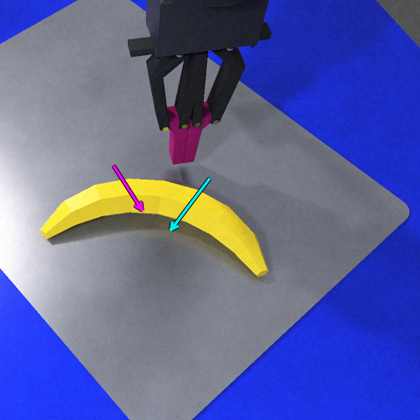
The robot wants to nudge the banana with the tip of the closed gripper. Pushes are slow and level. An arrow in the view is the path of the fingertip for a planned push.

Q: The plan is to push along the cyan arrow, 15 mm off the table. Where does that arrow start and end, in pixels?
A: From (209, 178) to (171, 229)

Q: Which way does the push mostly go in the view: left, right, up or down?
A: down

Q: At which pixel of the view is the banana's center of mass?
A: (158, 210)

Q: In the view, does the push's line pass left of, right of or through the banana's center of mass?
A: Right of it

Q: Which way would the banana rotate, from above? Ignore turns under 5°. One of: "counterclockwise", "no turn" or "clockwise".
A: clockwise
